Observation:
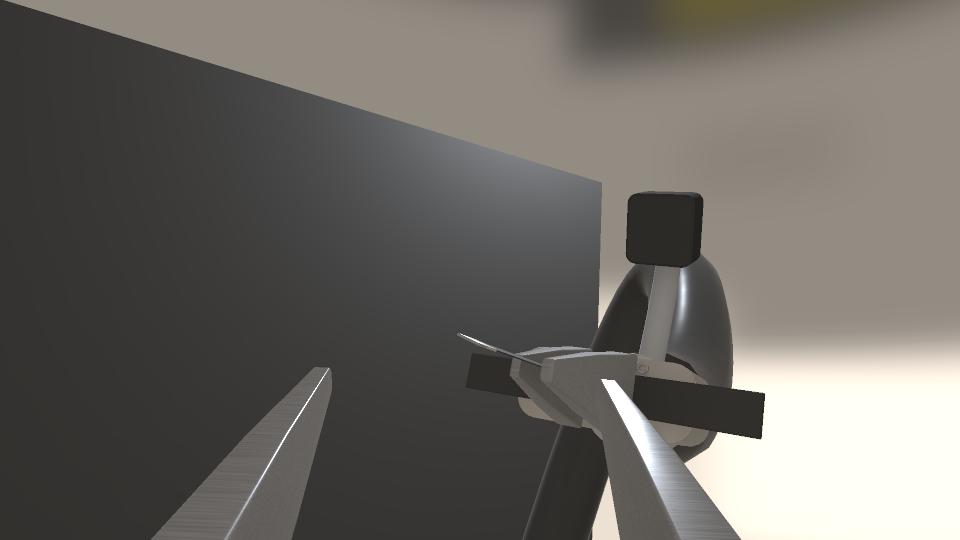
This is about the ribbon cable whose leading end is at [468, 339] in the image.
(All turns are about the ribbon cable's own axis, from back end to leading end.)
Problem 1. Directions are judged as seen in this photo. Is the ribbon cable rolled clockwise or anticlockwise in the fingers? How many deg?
Clockwise, 15 deg
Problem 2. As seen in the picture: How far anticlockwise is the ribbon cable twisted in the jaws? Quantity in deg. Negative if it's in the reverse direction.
-15
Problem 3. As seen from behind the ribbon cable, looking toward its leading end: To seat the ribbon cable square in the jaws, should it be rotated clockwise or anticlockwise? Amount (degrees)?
Clockwise, 15 deg
